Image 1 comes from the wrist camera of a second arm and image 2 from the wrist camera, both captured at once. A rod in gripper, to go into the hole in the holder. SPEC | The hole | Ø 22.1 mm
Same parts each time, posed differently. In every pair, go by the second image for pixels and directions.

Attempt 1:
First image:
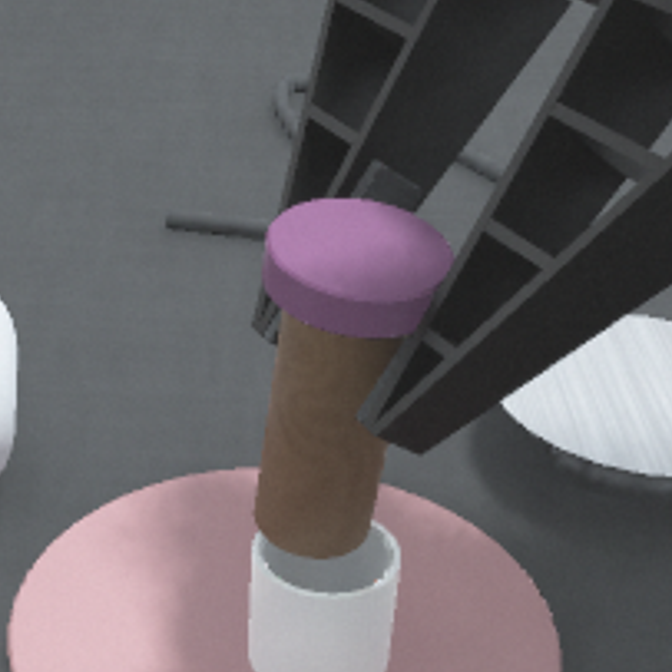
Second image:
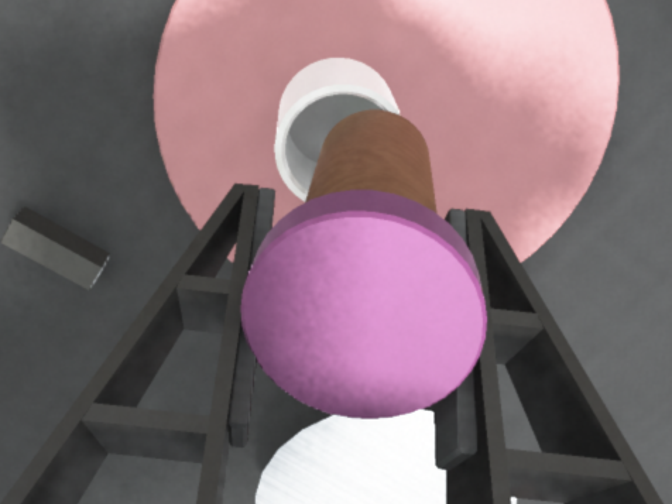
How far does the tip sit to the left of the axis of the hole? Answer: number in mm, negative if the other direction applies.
-5.6
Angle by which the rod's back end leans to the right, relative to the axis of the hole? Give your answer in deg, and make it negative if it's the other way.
-7
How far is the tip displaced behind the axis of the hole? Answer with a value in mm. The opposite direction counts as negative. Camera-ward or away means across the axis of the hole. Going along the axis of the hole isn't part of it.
2.8
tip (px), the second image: [374, 162]
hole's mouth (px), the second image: [341, 150]

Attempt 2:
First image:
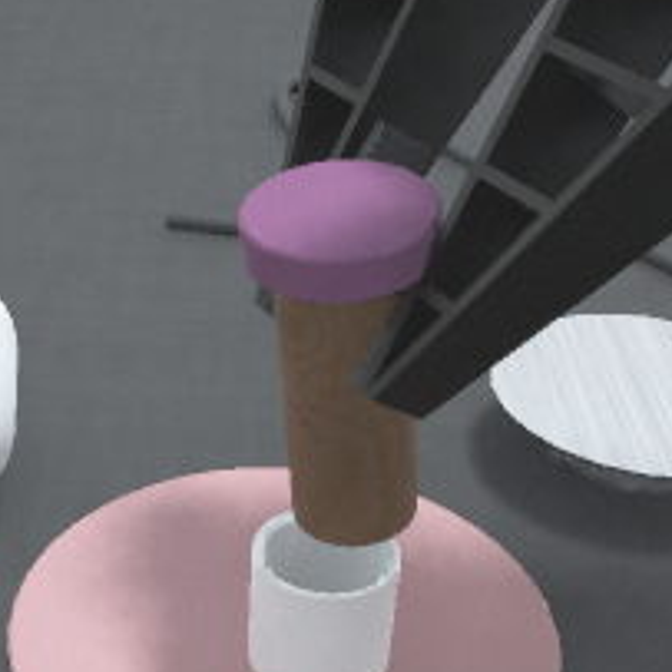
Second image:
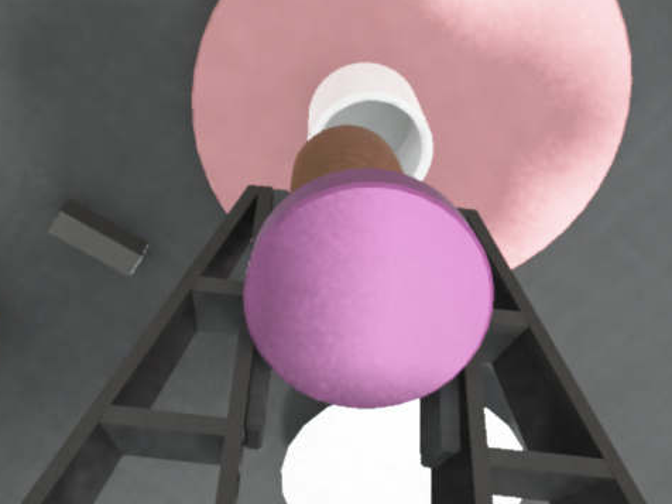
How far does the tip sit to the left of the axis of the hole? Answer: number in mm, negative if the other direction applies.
5.5
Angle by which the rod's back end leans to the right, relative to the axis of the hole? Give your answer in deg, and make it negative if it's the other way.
2
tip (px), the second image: [345, 178]
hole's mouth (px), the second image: [369, 152]

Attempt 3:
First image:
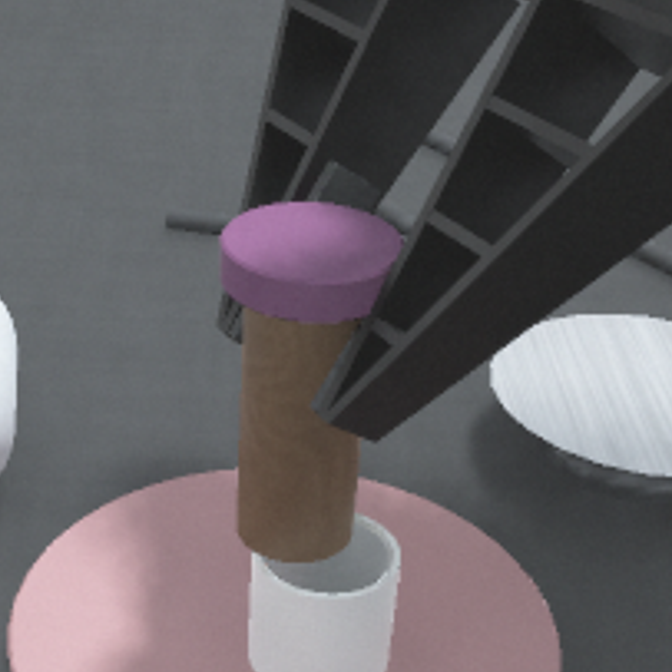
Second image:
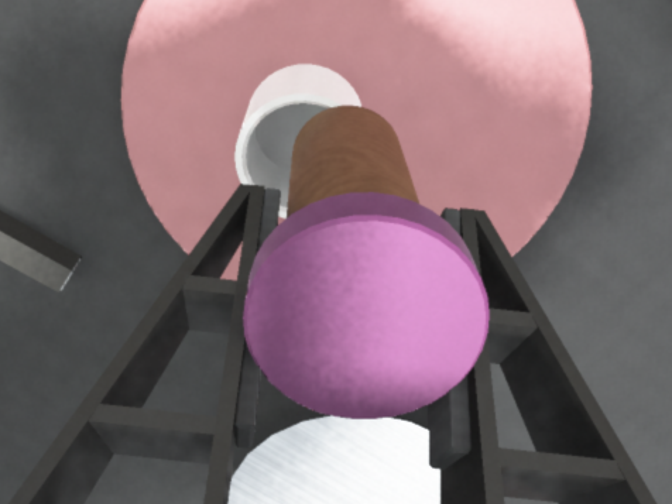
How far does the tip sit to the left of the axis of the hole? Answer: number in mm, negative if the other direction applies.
-8.4
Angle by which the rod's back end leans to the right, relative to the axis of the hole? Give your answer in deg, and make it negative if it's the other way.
0
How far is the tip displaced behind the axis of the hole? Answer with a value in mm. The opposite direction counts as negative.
-0.3
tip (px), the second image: [346, 157]
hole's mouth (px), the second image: [302, 159]

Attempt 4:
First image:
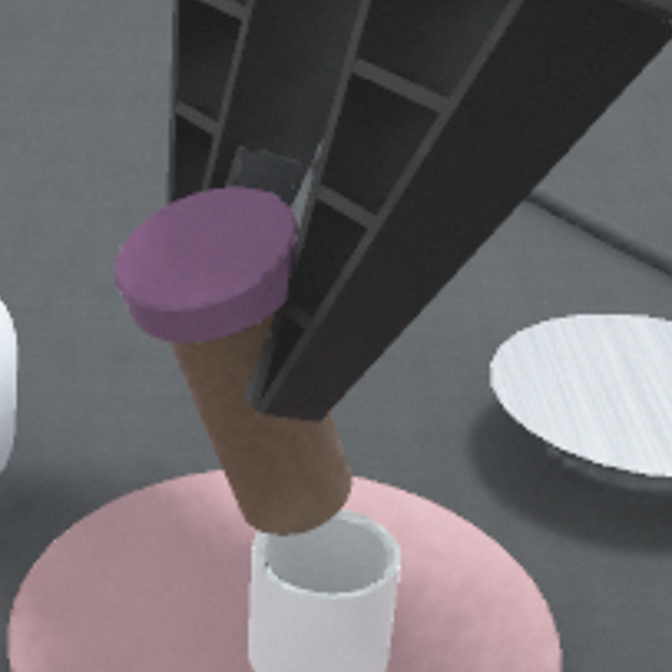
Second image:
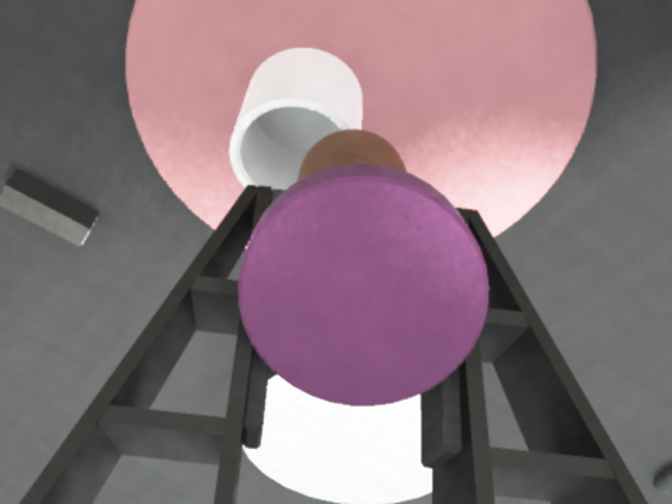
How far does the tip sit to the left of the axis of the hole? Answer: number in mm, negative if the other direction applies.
-11.9
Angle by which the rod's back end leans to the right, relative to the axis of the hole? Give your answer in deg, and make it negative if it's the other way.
0
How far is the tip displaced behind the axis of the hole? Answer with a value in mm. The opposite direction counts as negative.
0.8
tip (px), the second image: [352, 182]
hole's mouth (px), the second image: [294, 157]

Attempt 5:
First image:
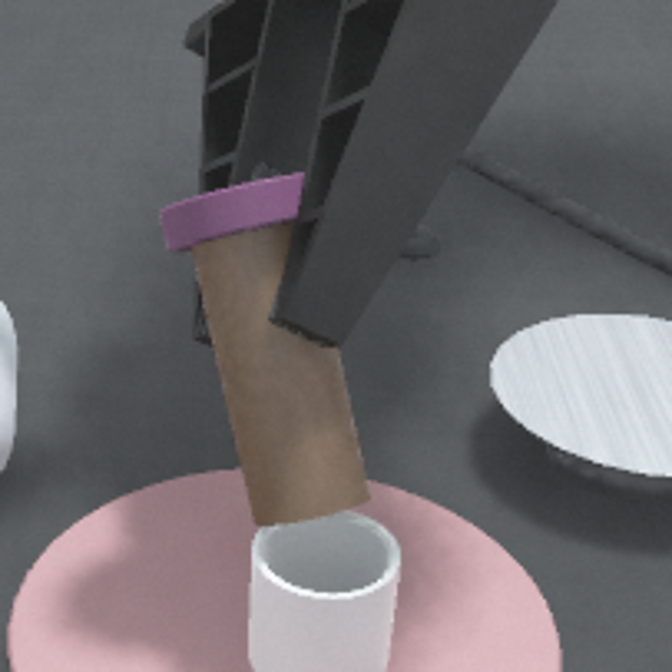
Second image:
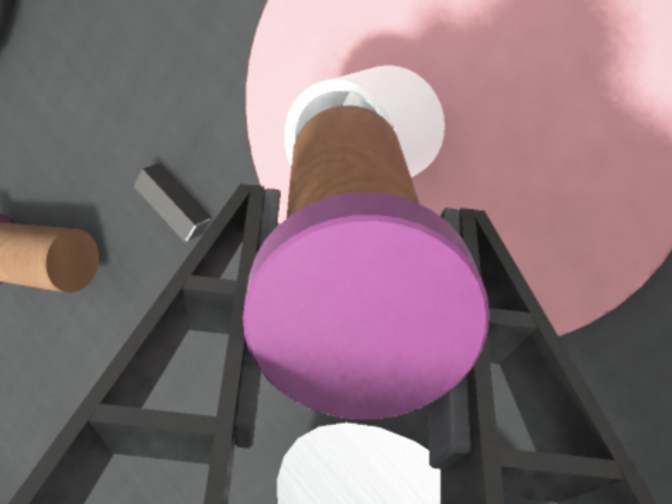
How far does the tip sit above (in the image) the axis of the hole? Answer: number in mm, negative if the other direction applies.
-2.8
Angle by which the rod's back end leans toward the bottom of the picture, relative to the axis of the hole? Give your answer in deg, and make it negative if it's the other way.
19
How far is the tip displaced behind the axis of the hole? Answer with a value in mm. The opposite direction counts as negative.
-4.1
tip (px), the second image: [346, 157]
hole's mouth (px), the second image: [338, 145]

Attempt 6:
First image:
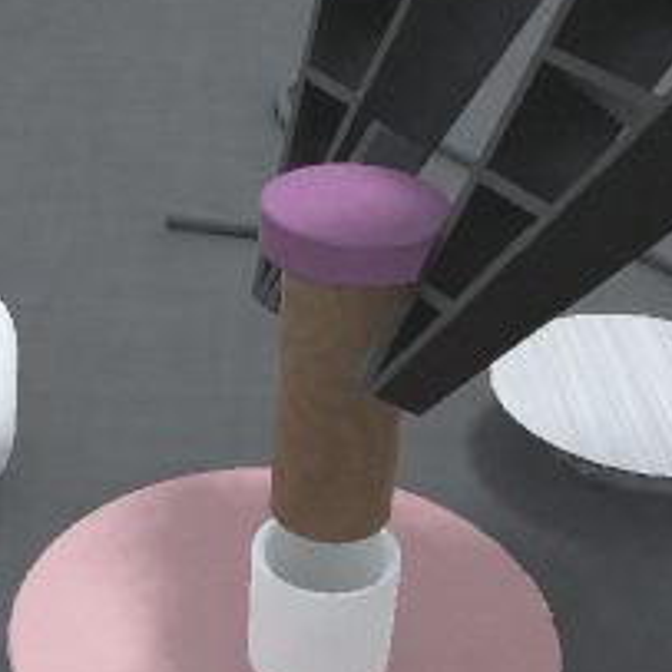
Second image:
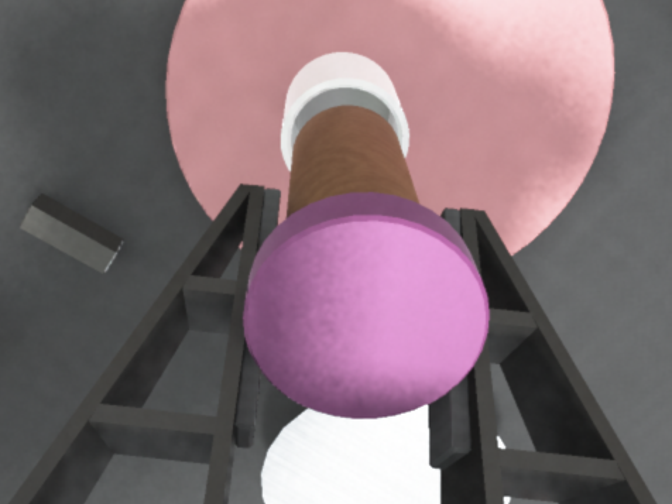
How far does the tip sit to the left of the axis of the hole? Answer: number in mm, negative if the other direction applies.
0.0
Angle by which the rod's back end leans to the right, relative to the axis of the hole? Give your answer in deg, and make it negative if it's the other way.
0
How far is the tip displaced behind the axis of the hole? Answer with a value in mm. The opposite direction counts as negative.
0.0
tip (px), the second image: [346, 157]
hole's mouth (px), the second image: [344, 141]
